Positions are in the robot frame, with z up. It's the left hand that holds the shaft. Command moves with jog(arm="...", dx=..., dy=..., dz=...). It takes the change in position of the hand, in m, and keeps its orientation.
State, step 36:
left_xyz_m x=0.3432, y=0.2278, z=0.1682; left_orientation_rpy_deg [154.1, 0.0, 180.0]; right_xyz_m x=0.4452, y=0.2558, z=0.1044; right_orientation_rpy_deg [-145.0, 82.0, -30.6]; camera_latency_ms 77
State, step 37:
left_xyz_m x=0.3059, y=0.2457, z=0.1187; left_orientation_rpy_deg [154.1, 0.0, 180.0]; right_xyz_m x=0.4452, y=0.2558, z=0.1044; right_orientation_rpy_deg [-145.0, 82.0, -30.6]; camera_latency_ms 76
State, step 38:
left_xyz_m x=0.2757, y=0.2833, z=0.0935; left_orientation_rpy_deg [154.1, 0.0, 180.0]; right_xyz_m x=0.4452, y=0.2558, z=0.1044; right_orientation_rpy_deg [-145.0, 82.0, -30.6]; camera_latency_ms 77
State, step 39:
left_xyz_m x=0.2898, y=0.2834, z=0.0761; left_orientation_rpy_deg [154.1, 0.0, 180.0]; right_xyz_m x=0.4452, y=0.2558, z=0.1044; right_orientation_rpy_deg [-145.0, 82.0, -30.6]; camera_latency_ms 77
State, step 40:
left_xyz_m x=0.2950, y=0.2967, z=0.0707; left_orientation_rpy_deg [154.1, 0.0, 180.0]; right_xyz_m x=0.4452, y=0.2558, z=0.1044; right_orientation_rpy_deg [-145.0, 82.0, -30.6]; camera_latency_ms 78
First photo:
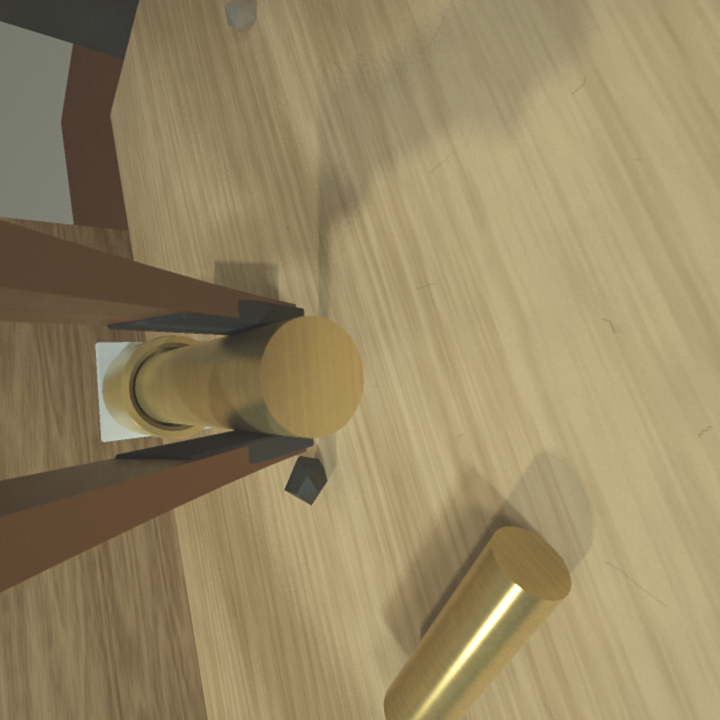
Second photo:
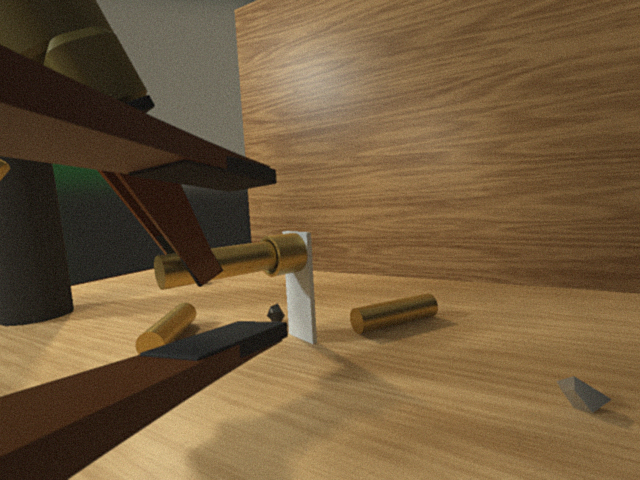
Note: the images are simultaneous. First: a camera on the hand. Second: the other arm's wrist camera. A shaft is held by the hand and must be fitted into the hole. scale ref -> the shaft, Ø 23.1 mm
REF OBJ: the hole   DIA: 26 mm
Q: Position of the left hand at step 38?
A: x=0.2757, y=0.2833, z=0.0935
